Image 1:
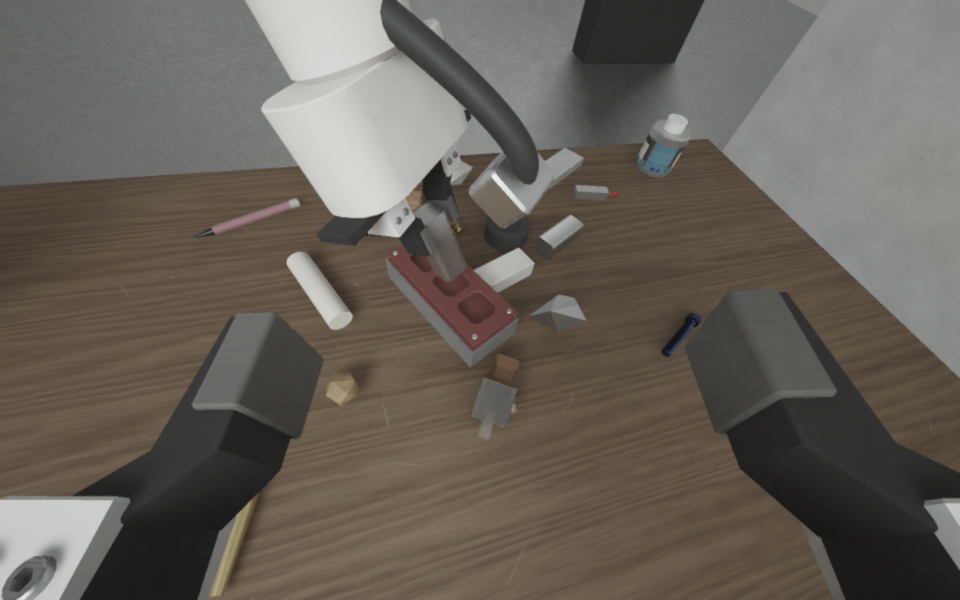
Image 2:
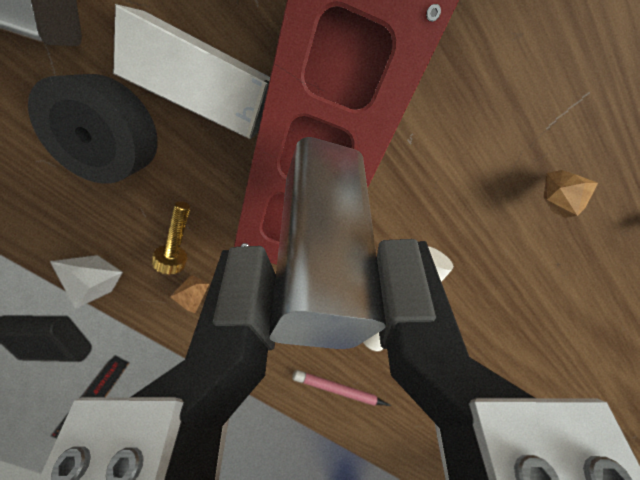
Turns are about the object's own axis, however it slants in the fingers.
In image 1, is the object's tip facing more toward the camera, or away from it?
Away
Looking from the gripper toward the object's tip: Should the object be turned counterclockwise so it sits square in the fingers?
Yes
